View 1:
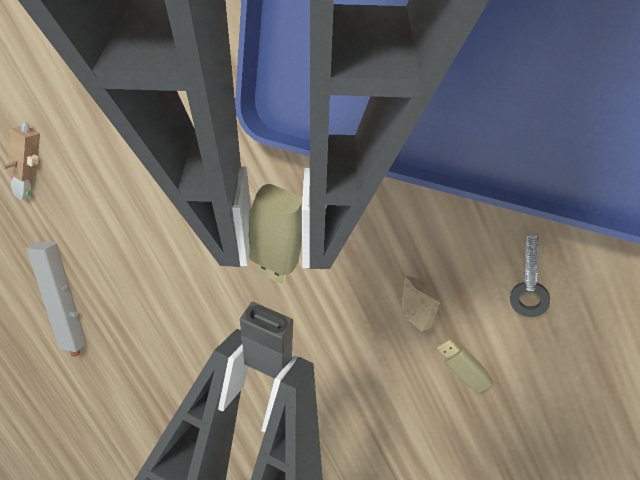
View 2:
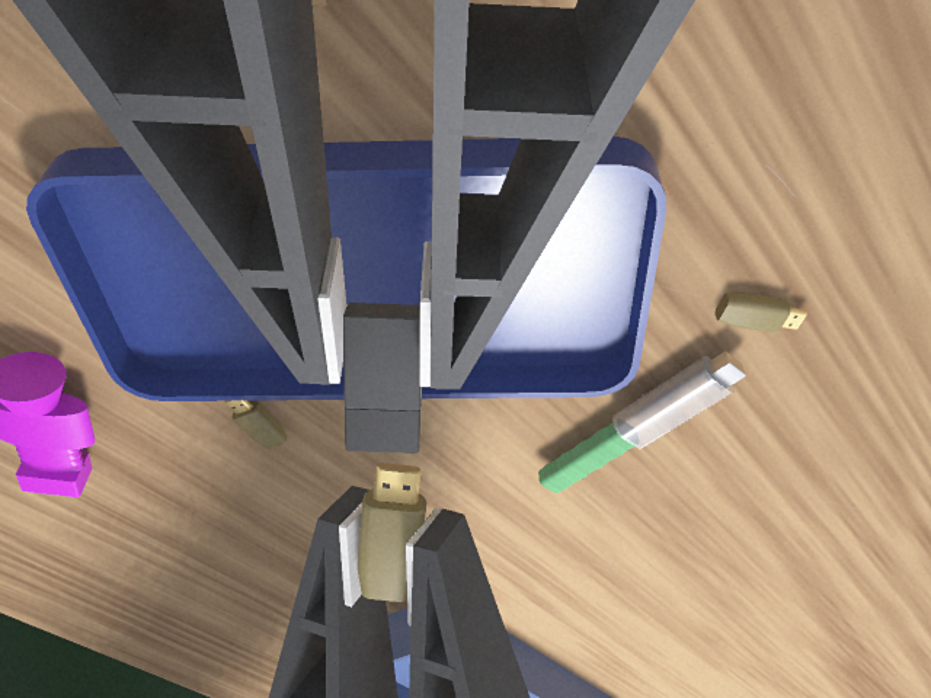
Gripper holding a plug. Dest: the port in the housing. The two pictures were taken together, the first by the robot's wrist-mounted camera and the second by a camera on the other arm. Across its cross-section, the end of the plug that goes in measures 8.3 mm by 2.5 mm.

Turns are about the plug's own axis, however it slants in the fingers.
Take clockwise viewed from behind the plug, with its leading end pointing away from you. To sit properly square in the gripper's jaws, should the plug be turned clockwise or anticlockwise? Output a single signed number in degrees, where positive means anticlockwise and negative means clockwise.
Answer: +23
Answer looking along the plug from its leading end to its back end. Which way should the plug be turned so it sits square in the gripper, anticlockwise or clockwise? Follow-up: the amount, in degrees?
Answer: 23 degrees clockwise
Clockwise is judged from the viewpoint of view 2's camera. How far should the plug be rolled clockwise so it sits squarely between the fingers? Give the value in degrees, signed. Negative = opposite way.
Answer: +23
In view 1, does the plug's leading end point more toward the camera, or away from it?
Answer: Away
